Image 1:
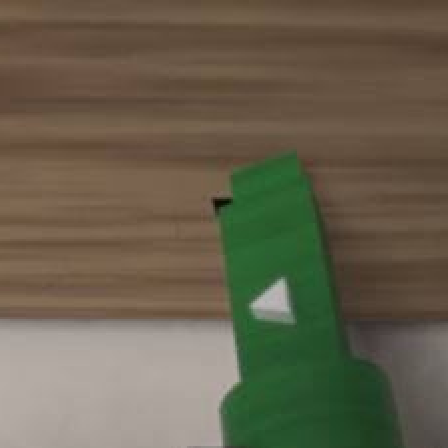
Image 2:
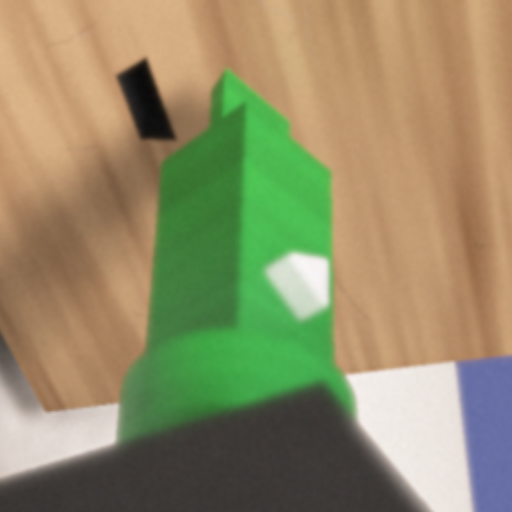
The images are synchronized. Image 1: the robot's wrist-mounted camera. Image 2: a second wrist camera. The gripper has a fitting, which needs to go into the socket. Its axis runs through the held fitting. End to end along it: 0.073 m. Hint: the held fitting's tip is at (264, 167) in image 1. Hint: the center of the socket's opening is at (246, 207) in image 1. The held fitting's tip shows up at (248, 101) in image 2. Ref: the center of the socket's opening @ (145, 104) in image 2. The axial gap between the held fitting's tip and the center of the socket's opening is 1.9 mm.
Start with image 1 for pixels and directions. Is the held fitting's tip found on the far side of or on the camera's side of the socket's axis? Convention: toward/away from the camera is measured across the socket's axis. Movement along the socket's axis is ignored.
Camera's side

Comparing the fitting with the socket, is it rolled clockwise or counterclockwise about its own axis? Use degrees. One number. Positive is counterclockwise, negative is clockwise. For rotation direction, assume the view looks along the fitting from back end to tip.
27

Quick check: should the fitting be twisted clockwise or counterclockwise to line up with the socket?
clockwise

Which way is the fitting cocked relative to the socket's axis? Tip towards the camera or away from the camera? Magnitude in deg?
2° away

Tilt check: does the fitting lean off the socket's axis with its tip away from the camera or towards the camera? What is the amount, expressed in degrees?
2° away

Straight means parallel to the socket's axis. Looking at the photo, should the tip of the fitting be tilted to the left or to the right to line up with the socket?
To the right.

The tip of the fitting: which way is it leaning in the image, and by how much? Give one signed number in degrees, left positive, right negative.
3°
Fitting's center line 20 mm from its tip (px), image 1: (292, 334)
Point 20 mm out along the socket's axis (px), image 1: (261, 368)
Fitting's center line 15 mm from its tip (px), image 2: (242, 258)
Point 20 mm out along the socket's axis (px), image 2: (110, 303)
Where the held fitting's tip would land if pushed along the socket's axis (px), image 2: (250, 83)
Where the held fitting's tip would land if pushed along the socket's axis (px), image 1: (262, 153)

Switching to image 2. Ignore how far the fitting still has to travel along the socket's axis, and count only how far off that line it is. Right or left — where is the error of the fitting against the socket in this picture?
Right

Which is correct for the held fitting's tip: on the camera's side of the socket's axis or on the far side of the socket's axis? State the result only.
Camera's side

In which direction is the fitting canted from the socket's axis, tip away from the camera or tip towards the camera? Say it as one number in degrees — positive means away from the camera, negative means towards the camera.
-1

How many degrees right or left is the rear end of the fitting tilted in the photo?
3° right.

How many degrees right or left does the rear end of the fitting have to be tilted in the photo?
3° left.
